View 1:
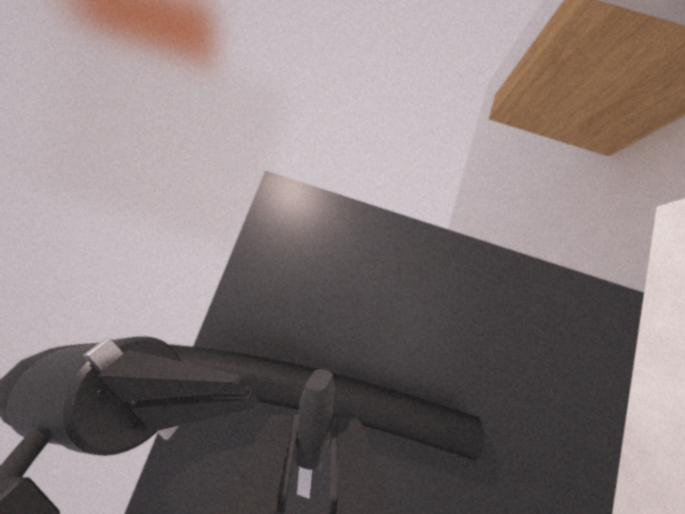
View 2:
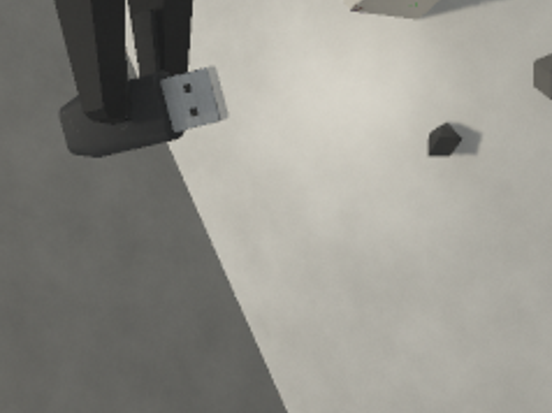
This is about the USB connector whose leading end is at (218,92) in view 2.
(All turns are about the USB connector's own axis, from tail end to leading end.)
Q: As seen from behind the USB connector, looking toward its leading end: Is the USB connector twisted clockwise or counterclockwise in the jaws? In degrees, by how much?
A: 18° clockwise
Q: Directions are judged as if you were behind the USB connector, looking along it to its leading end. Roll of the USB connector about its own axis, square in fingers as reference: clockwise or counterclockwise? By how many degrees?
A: 18° clockwise
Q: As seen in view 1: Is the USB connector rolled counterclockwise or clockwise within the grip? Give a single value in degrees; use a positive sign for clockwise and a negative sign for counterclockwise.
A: 18
